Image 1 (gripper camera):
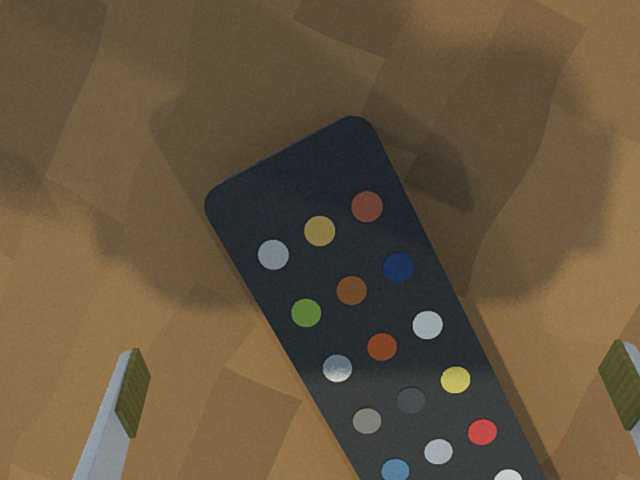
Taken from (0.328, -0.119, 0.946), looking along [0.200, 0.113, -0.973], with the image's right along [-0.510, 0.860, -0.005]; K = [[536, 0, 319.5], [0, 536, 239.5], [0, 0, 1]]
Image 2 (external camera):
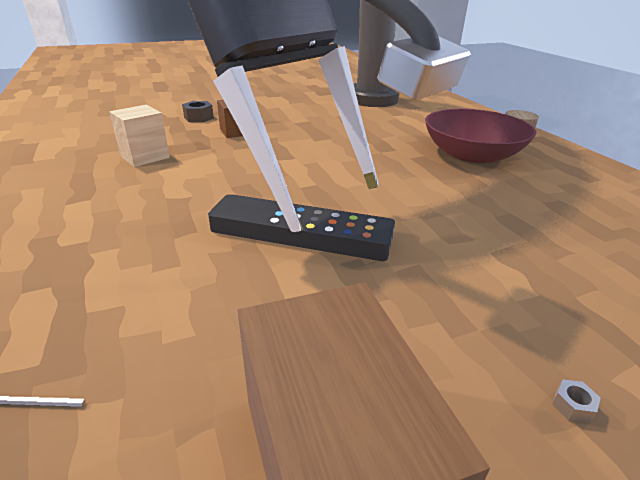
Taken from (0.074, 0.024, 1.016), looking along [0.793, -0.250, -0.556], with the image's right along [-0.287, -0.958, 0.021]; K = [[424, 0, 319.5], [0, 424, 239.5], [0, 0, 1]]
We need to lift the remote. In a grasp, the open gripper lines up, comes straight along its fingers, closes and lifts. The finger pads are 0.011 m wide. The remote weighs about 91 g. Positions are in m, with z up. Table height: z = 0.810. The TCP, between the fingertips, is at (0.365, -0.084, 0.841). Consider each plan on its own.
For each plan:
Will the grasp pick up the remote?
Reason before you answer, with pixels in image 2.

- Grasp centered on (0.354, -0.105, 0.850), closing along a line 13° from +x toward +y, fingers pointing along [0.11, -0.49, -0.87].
Open fingertips: (337, 178) and (406, 229)
Their height above the table: 0.040 m
Way in: clear.
Between the pads: nothing. They close 0.023 m short of it.
Answer: No

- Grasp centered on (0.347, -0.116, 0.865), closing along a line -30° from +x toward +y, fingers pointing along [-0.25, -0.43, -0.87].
Open fingertips: (379, 218) and (393, 163)
Their height above the table: 0.055 m
Way in: clear.
Between the pads: nothing. They close 0.071 m to the side of it.
Answer: No

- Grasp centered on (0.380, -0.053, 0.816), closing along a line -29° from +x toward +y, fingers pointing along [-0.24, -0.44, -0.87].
Open fingertips: (283, 260) and (311, 202)
Their height above the table: 0.006 m
Way in: clear.
The fingers overlap it by 0.015 m from their tips.
Width at the pads: 0.042 m
Once gripped, the pads press on it head-on.
Weight: about 91 g
Center of mass: (301, 225)
The pads can hold that.
Answer: Yes
